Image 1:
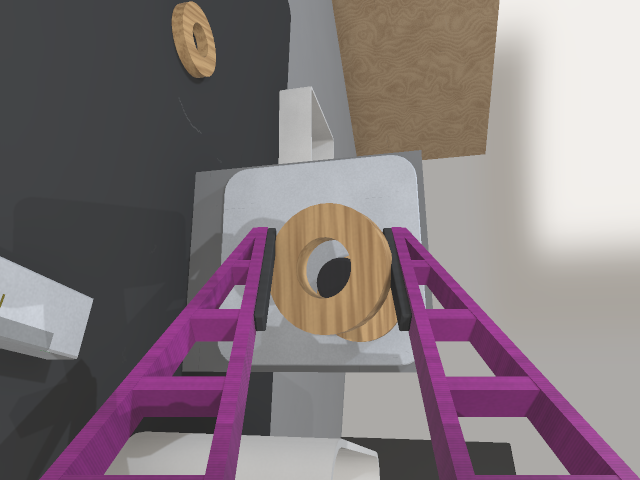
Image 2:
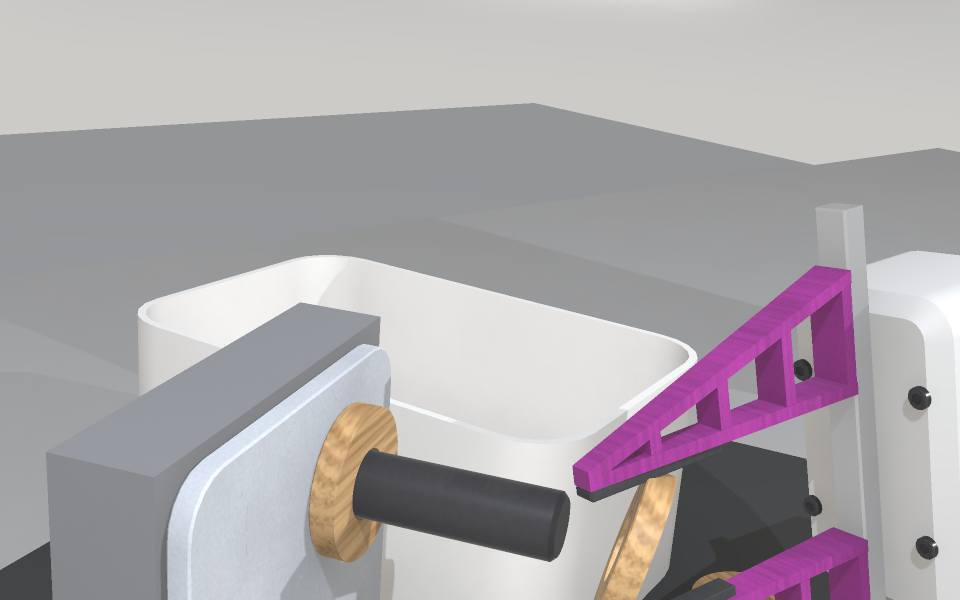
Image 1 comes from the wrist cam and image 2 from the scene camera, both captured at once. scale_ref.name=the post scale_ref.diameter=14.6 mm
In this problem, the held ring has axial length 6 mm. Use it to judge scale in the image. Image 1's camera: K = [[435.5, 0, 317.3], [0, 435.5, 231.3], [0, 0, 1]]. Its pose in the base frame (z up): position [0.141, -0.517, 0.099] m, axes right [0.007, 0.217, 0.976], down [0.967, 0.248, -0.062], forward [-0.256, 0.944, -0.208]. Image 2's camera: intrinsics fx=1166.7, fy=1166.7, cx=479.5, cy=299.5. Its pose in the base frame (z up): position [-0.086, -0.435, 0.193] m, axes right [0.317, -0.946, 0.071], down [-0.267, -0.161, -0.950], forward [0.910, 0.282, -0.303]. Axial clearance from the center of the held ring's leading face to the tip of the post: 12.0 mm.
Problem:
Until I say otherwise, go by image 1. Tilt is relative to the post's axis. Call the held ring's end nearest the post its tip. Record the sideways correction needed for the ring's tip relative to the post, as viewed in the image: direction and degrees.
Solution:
Left, 14°
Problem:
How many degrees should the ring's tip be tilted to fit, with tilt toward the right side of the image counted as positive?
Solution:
-14°
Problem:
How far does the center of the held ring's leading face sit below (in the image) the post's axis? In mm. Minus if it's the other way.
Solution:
-1.5
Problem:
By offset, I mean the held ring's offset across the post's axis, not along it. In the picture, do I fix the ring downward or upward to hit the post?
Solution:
Fix it downward in the picture.
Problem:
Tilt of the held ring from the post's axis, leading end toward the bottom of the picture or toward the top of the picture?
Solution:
up
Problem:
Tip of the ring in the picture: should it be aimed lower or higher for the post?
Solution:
lower
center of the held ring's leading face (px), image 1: (332, 269)
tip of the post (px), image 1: (340, 281)
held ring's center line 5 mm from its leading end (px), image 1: (323, 267)
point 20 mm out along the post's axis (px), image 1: (326, 269)
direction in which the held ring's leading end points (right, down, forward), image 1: [0.45, 0.15, 0.88]
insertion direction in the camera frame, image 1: [0.22, 0.25, 0.94]
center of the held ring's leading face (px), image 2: (618, 544)
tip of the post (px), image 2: (562, 527)
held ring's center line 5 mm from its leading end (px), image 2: (642, 554)
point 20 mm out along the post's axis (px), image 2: (659, 549)
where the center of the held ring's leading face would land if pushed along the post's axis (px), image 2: (560, 531)
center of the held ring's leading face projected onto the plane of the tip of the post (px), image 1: (339, 276)
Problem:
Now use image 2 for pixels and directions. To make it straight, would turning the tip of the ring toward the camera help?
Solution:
No
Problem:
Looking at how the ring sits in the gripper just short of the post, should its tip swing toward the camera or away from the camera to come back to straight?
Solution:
Its tip should swing 11° away from the camera.
